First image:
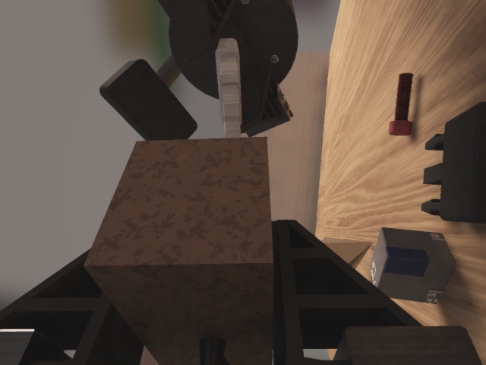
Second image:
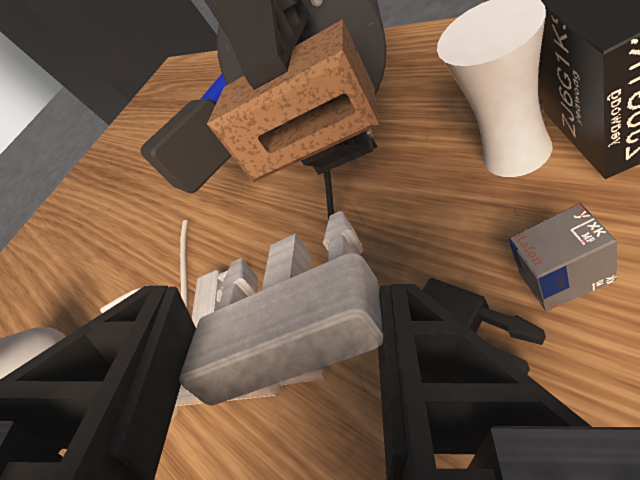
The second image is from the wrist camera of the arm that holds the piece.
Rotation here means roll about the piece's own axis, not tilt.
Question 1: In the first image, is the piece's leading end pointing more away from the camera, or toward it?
Toward
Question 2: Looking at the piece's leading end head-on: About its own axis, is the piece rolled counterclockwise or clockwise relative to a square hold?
Clockwise
